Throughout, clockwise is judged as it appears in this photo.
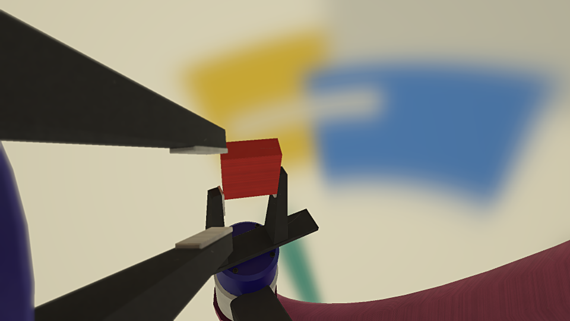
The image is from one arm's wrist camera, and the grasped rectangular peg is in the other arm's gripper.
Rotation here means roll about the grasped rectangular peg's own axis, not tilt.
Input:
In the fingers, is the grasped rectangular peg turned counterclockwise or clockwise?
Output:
clockwise
